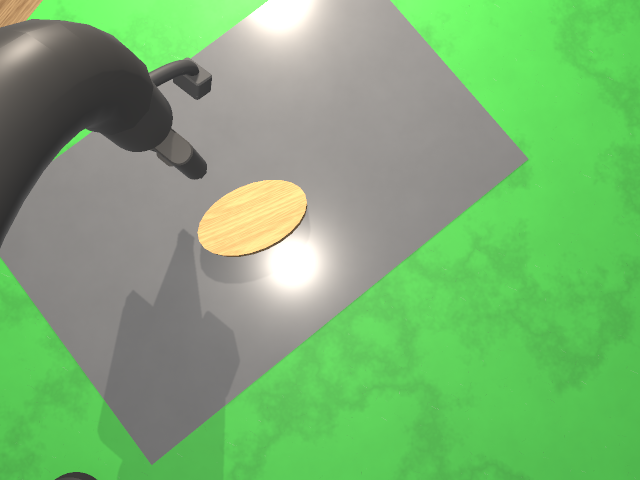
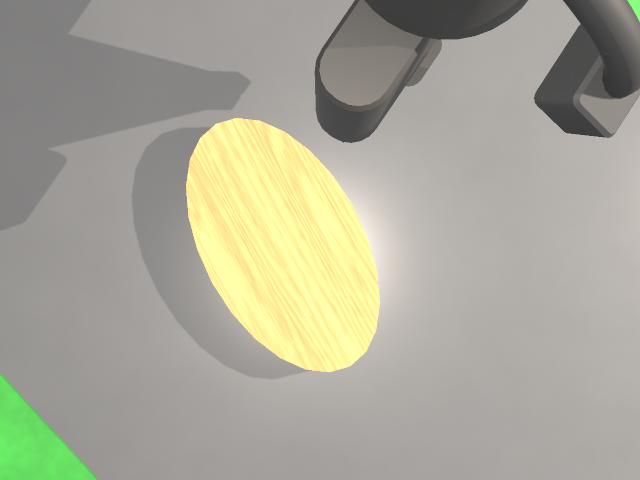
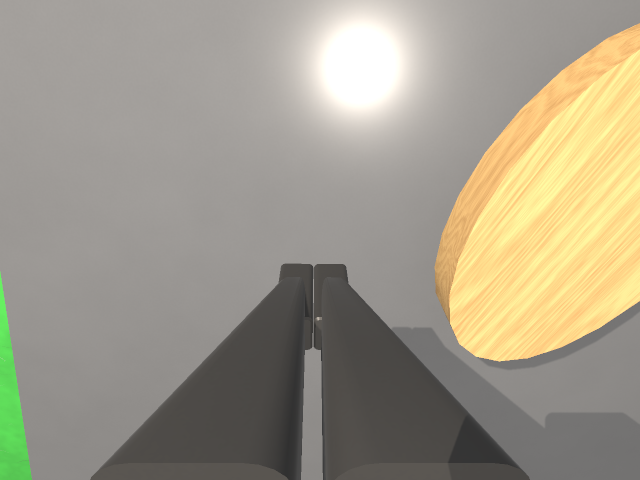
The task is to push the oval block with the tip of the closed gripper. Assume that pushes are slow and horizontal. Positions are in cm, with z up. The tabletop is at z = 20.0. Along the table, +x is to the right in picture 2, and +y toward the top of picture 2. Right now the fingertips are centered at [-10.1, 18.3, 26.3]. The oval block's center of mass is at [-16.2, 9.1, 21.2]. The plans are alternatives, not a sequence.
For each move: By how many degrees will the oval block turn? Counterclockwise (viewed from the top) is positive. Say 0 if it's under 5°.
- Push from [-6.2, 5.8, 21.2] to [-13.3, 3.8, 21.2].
-19
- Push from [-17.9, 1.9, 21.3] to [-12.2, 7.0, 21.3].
39
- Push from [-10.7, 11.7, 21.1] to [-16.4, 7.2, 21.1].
-30
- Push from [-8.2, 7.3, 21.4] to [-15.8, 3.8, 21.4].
-37
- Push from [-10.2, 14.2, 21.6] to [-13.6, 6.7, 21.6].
-31
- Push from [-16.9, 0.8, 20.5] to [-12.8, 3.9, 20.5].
24
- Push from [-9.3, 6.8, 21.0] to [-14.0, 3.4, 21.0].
-28
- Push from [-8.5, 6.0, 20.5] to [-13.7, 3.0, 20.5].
-23
